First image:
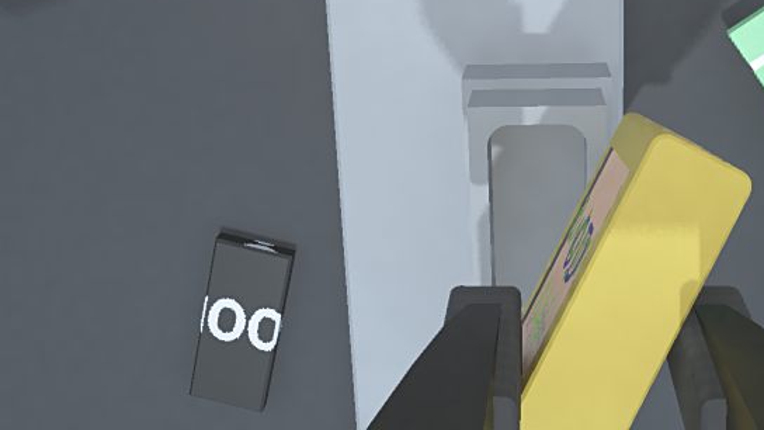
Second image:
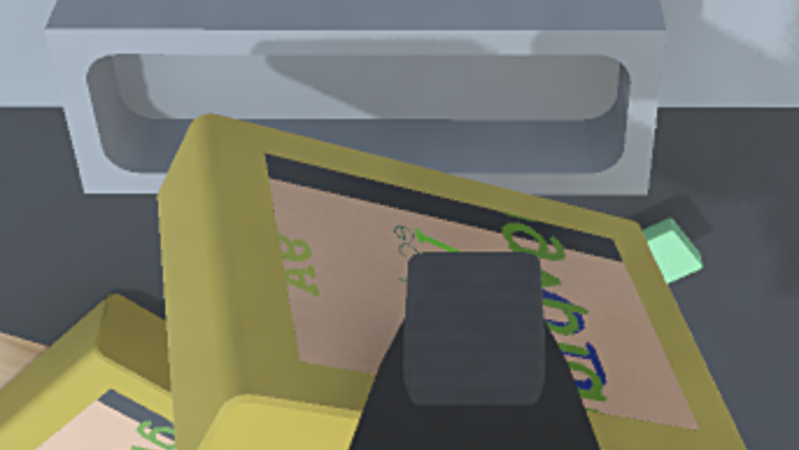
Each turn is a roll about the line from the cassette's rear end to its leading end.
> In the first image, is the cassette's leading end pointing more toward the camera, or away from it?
away
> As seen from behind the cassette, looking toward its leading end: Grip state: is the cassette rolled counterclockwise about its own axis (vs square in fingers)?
no
